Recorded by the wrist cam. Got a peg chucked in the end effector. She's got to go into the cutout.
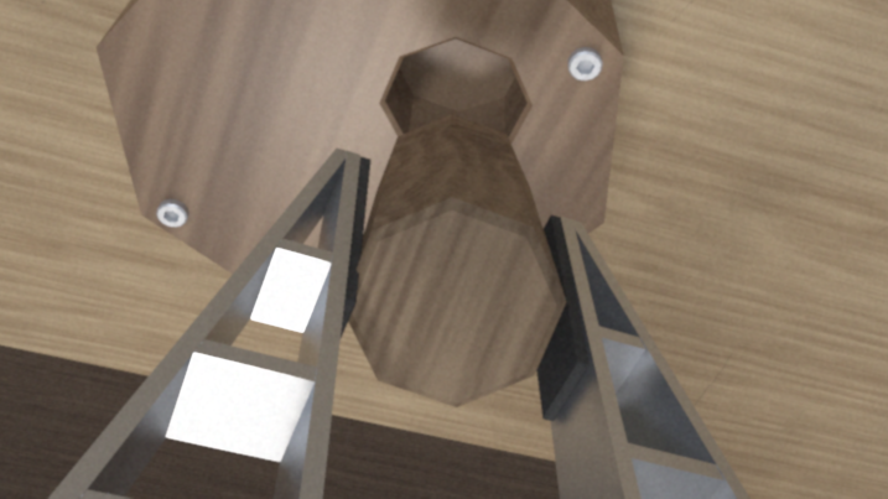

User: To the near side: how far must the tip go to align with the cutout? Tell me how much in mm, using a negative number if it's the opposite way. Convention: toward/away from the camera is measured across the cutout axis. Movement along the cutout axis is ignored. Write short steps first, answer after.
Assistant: Tip at (453, 186), cutout at (455, 104)
Gap along the axis ≈ 30.1 mm
Pushed straight in, it lands at (459, 97)
Its miss has a component of 7.3 px to the near side
Scale that way ≈ 4.0 px/mm
Offset = 7.3 / 4.0 = 1.8 mm
Final answer: -1.8
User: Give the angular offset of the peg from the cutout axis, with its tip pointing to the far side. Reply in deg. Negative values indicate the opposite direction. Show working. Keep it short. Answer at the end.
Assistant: If it were straight, the peg would be seen about 38° from end-on
It's seen about 15° from end-on
Its tail end leans 38 - 15 = 23° to the near side, so its tip points to the far side
Final answer: 23
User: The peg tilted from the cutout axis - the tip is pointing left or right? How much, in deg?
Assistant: 1° left
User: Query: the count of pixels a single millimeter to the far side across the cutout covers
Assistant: 4.0
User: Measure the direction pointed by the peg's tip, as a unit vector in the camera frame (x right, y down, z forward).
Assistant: [-0.03, -0.22, 0.98]
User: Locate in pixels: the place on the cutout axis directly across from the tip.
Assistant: (450, 194)
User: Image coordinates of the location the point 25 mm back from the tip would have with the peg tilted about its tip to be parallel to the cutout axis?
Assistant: (447, 284)
